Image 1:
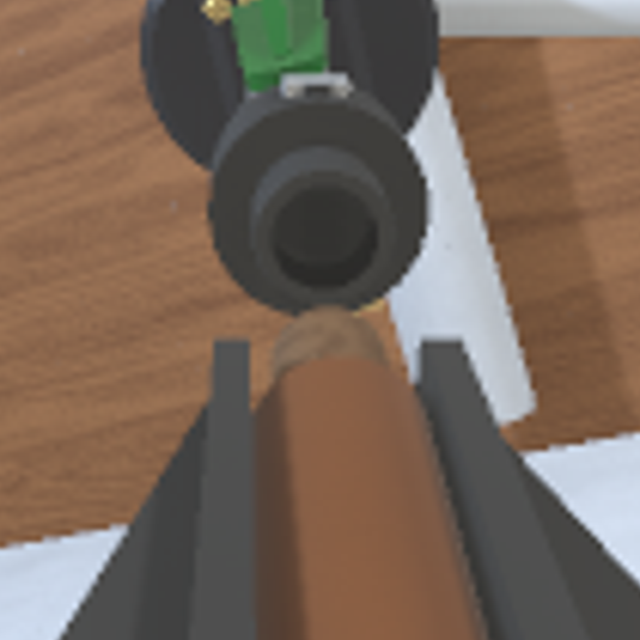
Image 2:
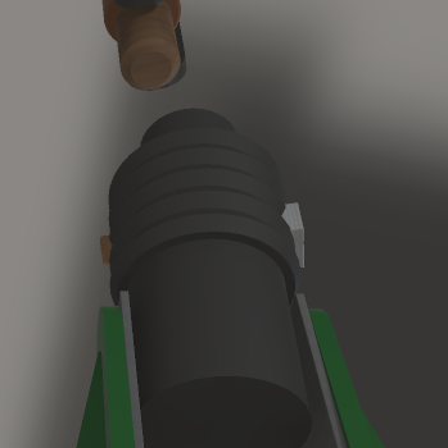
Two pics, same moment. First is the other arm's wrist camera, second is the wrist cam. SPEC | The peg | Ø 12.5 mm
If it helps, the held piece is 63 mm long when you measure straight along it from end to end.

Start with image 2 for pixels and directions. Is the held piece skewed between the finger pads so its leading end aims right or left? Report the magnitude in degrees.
3° right
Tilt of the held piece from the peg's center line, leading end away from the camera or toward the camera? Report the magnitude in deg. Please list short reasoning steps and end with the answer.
If it were straight, the held piece would be seen about 38° from end-on
It's seen about 38° from end-on
Its tail end leans 38 - 38 = 0°
Final answer: 0°
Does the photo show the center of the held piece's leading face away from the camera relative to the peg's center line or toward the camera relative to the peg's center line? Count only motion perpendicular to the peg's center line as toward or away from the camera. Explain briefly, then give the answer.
Image 2: leading end at (188, 147), peg at (151, 69)
Image 1: leading end at (324, 238), peg at (327, 355)
Let g be the gap along the axis, d the offset away from image 2's camera, and s the offset to the right in image 2
s ≈ 4.5 mm
In image 2 it looks 15.2 mm out along the axis: 0.54 g + 0.84 d - 0.02 s = 15.2
In image 1 it looks 1.7 mm across the axis (right is positive): -0.98 d + 0.17 s = 1.7
Solving: g = 29.8 mm, d = -1.0 mm
Final answer: Toward
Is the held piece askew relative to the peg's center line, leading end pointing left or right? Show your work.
Leading end at (188, 147)
50 mm back along its center line: (211, 356)
If it were straight, that would be at (227, 353)
The difference has a component of 16.4 px left
At about 6.92 px/mm, that's 16.4 / 6.92 = 2.4 mm
Its tail end leans asin(2.4 / 50) = 3° that way, so its leading end points right
Final answer: Right
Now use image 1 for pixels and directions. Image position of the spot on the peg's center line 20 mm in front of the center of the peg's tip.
(319, 296)
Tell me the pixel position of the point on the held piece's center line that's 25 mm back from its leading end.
(314, 194)
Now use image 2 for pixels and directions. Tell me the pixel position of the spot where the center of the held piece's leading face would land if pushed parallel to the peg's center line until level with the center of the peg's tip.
(172, 61)
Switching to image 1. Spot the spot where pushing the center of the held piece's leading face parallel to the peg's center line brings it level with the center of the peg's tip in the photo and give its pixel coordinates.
(337, 316)
